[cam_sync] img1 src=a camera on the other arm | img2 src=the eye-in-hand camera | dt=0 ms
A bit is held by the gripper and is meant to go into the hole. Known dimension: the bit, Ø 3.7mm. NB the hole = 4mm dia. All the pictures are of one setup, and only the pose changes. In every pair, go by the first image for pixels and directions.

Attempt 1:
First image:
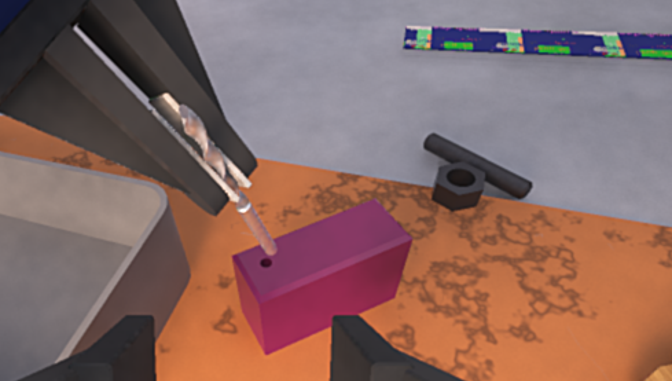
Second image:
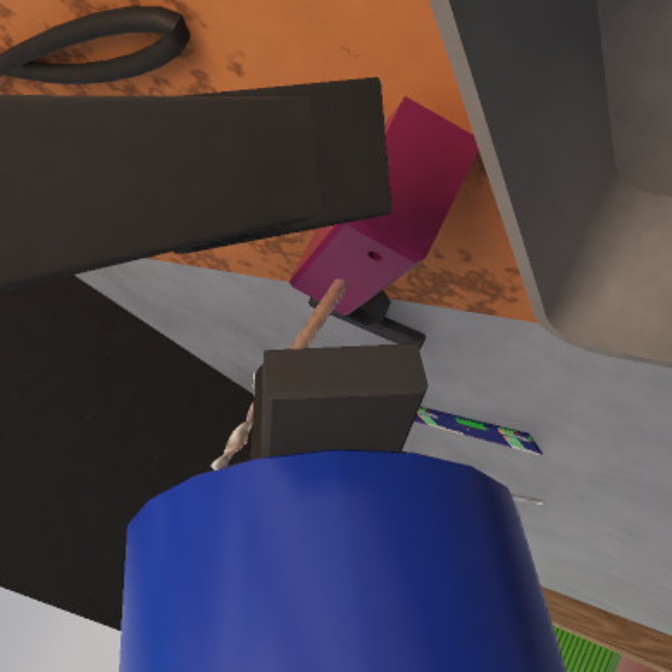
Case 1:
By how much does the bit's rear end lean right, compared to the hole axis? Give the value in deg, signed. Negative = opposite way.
-13.6
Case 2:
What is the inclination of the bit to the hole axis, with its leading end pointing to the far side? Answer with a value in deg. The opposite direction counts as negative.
+14.4

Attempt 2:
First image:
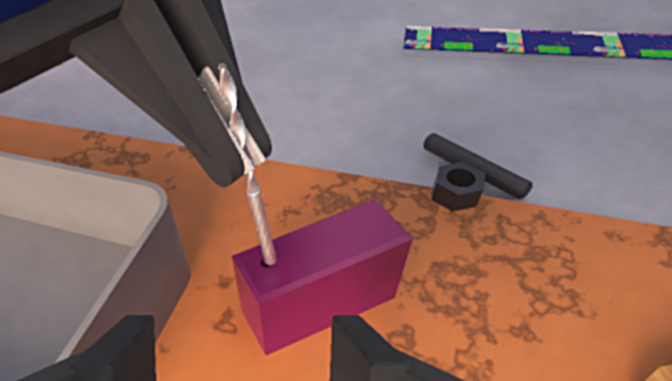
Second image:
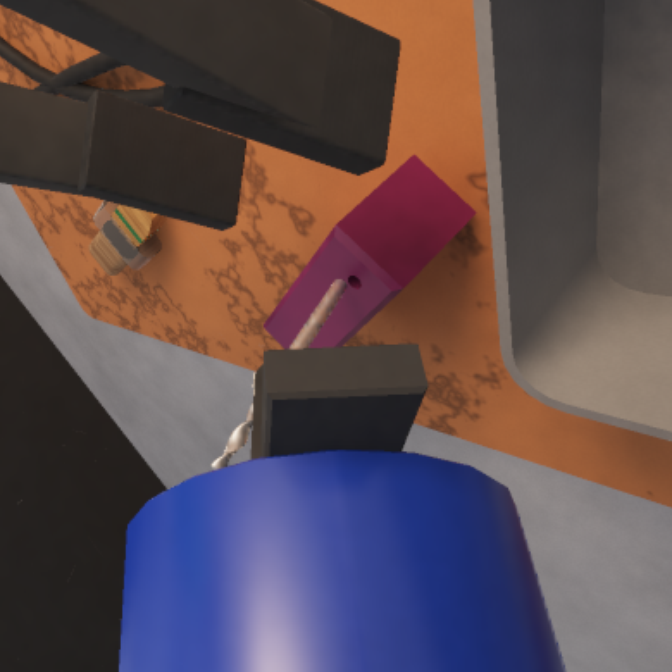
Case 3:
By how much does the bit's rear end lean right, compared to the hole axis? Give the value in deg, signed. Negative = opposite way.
-7.0
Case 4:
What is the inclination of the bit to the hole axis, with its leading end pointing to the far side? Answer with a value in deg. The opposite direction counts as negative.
-7.9

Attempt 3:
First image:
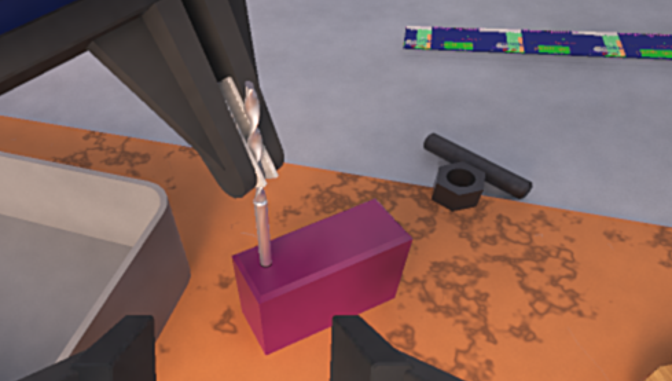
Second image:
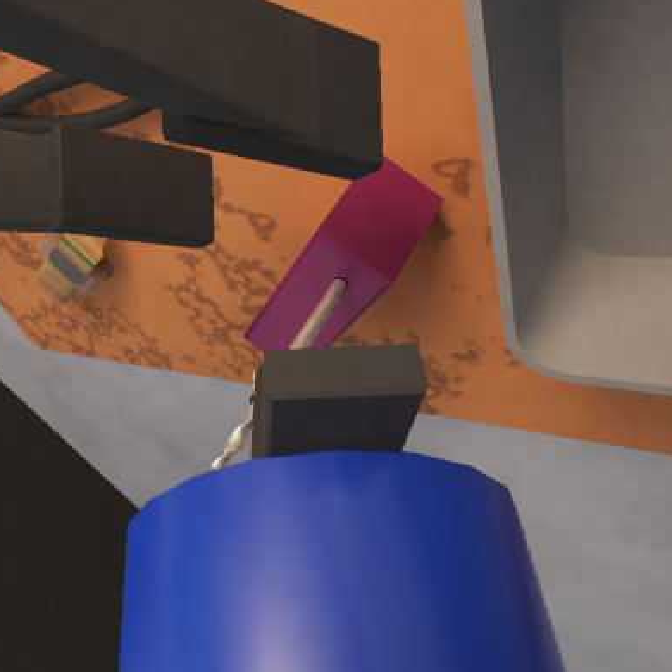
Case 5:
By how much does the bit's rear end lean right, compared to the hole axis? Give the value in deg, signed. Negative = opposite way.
0.0
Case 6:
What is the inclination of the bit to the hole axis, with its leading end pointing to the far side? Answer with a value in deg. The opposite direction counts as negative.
0.0

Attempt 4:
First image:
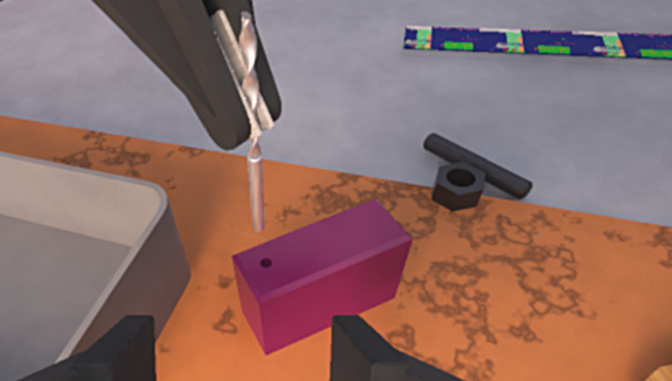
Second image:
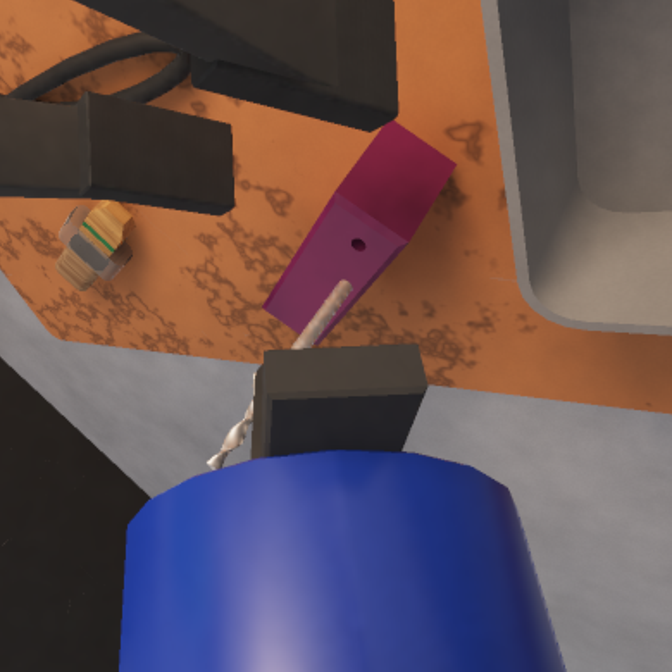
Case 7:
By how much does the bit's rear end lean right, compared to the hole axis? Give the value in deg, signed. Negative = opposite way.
+1.8
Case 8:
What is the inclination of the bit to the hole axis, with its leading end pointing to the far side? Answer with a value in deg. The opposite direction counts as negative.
+1.6
